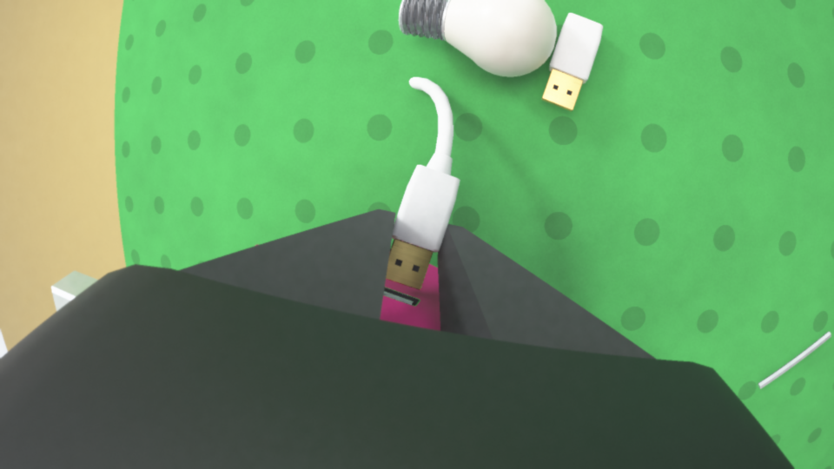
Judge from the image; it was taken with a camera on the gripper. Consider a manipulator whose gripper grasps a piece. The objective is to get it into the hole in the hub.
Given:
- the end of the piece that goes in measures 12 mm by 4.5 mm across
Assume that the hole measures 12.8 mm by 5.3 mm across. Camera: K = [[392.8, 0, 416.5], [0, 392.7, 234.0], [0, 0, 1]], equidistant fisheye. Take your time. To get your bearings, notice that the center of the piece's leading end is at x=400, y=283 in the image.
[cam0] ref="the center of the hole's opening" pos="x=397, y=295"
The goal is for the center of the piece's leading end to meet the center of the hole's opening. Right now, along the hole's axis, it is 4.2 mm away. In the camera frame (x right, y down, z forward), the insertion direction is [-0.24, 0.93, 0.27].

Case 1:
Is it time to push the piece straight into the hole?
No. Tilt the piece's back end 4.5° left and 20.0° towards the camera, pivoting on its leading end. Roll it 17.2° clockwise, as seen from its back end. Then slide it straight in.
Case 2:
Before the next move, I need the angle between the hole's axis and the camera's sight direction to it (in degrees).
65.1°
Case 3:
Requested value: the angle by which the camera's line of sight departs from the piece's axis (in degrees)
87.0°
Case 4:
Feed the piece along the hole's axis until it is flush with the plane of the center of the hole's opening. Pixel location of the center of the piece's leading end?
x=397, y=295
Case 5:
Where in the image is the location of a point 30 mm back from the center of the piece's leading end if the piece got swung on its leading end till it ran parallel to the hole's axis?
x=425, y=185
